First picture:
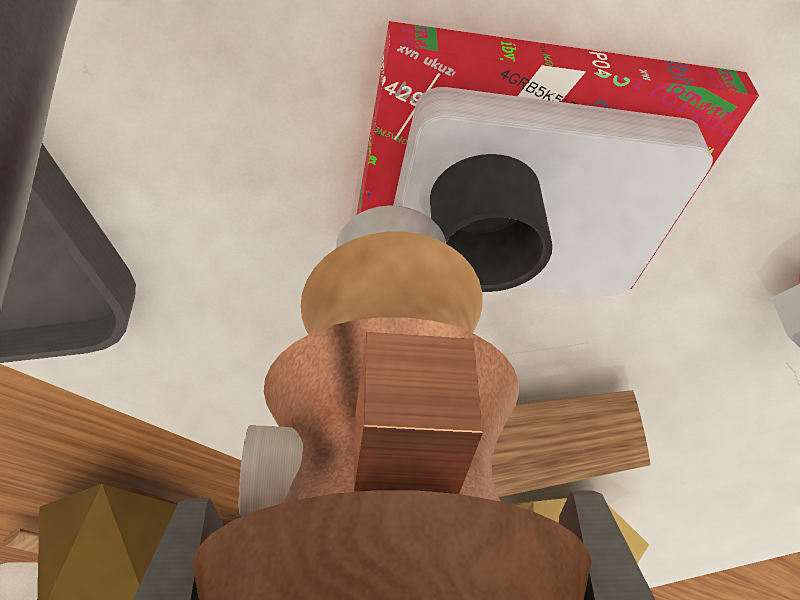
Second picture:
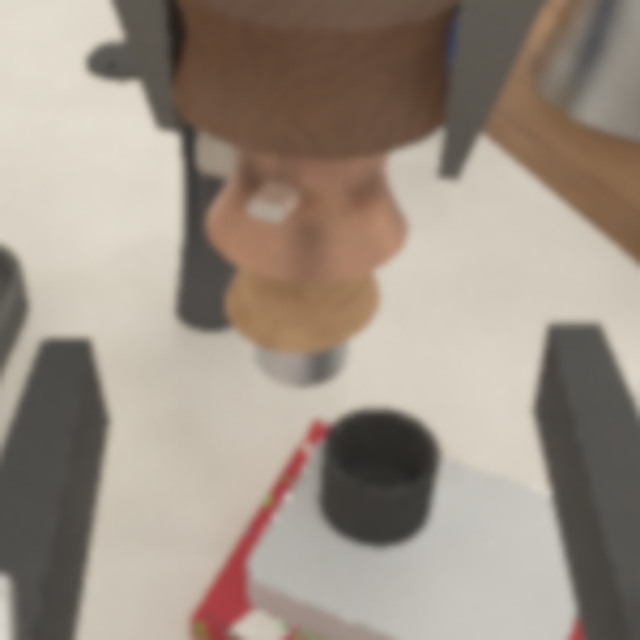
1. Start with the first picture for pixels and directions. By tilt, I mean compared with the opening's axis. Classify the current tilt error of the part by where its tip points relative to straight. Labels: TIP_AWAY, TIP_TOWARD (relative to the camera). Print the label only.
TIP_AWAY
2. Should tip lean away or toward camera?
toward
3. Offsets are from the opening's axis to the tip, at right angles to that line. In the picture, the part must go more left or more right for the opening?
More right
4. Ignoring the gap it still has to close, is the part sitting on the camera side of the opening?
Yes
